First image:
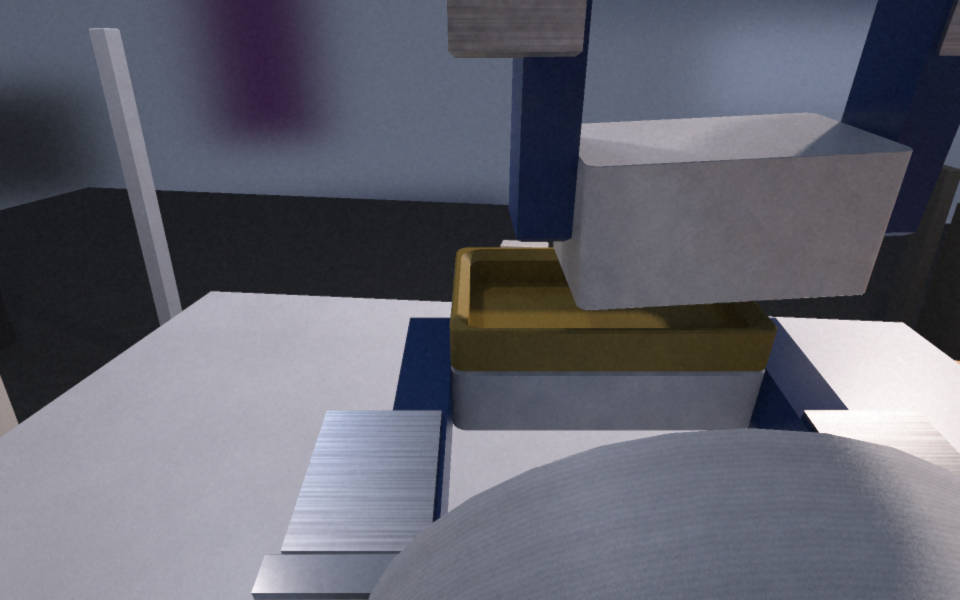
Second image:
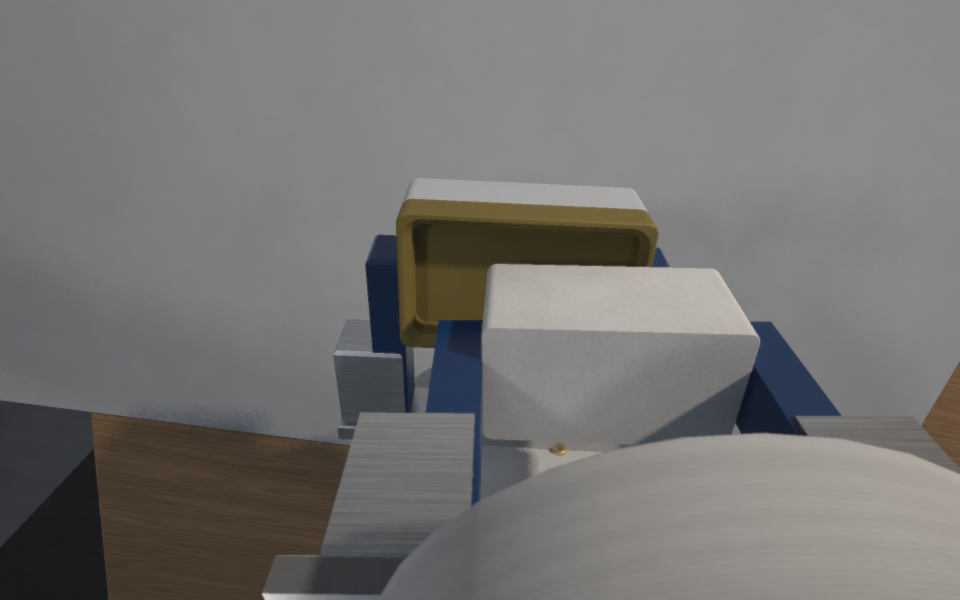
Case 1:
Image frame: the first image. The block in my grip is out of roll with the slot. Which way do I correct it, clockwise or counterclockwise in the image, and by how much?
Clockwise, by 3°.
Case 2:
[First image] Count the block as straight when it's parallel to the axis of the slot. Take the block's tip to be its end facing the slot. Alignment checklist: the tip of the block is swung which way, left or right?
right
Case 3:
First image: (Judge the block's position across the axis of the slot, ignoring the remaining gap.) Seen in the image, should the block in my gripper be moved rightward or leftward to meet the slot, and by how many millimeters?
Leftward, 18.0 mm
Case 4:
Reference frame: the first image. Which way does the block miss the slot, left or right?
right
